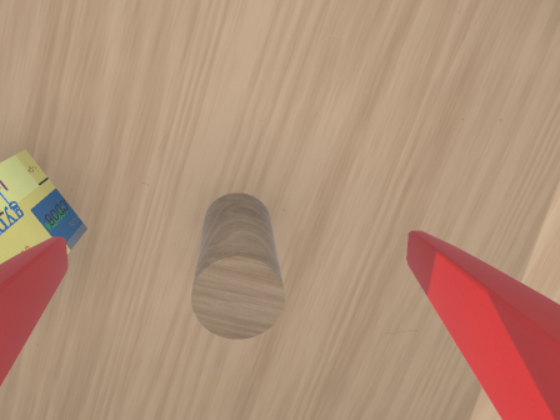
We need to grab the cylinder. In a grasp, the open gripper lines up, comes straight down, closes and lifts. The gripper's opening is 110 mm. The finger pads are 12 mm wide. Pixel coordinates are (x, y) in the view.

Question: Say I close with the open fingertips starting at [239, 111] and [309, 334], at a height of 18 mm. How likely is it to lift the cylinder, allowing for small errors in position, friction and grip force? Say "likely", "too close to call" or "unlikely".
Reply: too close to call
